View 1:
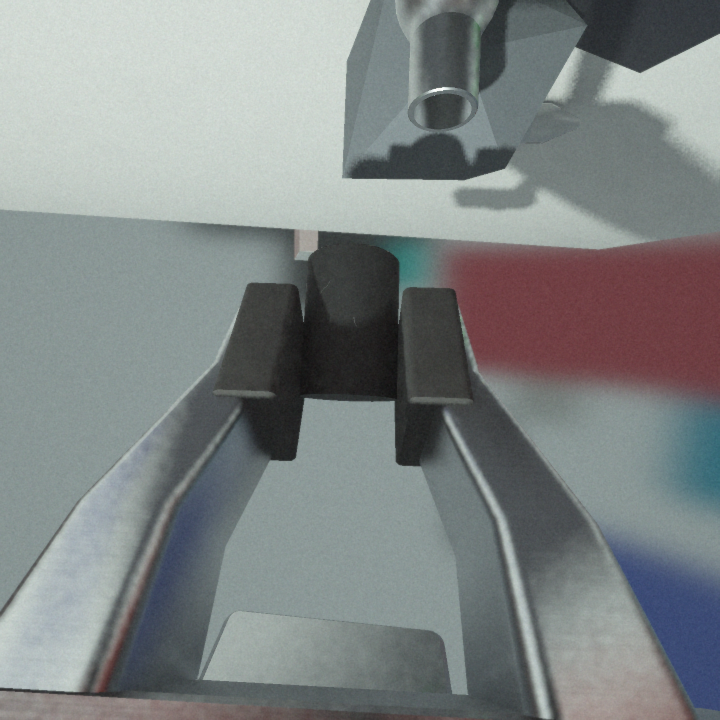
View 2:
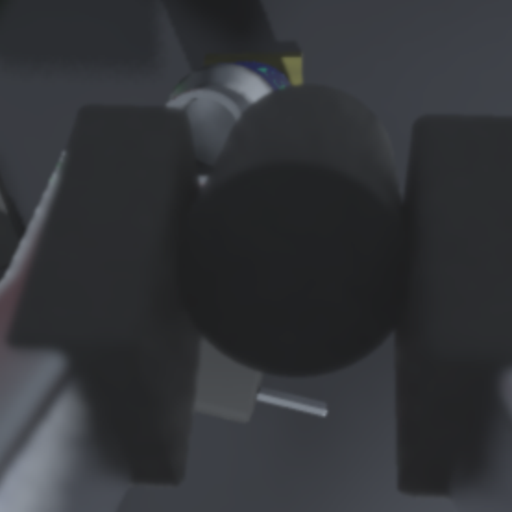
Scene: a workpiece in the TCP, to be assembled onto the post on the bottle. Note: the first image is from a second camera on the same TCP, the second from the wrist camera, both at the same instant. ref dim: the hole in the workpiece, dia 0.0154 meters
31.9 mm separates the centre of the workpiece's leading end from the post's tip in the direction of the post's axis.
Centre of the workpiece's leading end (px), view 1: (353, 263)
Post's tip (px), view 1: (442, 112)
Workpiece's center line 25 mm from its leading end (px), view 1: (348, 382)
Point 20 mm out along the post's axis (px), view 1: (438, 209)
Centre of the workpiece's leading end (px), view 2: (308, 169)
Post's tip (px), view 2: (201, 137)
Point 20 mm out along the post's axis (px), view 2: (176, 152)
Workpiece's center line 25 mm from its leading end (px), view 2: (295, 259)
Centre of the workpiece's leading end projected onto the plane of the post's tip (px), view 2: (316, 141)
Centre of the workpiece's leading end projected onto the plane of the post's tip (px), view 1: (359, 110)

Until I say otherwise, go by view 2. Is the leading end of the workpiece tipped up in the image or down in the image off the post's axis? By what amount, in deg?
Up, 10°

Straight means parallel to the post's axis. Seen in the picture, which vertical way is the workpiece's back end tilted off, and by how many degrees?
Down, 10°

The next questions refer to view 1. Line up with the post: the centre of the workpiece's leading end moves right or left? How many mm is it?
Right, 17.1 mm

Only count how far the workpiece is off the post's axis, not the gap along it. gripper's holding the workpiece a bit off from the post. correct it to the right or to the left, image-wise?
to the right
